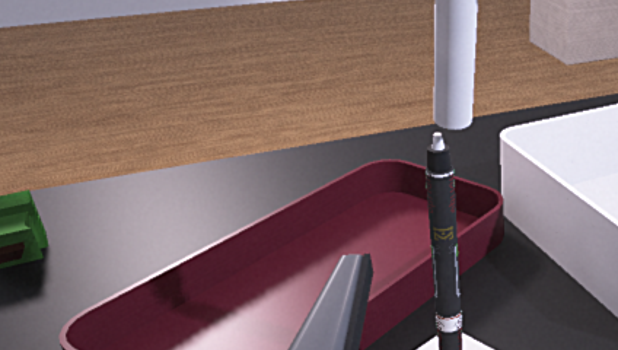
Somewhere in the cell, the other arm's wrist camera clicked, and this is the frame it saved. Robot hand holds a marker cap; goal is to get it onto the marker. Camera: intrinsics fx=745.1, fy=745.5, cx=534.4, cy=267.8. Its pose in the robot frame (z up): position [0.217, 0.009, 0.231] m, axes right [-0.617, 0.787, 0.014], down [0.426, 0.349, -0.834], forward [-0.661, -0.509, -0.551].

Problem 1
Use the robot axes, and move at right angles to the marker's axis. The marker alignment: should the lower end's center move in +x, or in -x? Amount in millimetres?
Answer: +x, 0.4 mm

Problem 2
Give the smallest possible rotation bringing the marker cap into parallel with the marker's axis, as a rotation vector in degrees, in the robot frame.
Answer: [9, -4, 0]

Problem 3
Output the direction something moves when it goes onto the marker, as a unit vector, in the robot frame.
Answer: [0.00, 0.00, -1.00]

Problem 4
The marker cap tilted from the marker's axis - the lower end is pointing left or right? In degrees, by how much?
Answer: Left, 4°

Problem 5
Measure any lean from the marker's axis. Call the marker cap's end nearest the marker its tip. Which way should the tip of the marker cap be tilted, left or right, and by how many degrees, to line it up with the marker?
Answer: Right, 4 degrees

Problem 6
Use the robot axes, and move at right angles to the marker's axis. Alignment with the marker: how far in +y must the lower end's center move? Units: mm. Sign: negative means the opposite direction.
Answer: -7.6

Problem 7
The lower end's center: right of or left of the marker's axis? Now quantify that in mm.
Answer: Right, 5.7 mm

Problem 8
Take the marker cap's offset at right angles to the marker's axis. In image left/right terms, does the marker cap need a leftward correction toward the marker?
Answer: Yes

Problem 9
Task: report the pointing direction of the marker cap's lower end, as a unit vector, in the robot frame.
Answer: [-0.06, -0.16, -0.99]

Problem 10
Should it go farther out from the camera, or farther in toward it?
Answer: Farther out from the camera, 5.1 mm.

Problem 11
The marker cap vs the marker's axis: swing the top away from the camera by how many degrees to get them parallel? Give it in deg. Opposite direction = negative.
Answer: 9

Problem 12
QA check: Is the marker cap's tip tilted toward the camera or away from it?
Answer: The tip is tilted 9° away from the camera.
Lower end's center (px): [452, 119]
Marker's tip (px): [437, 134]
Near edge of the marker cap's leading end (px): [453, 130]
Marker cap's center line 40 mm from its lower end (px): [455, 8]
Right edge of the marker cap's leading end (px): [471, 120]
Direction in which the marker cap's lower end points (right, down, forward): [-0.10, 0.74, 0.67]
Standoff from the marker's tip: 7.3 mm
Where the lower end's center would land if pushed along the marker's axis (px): [453, 139]
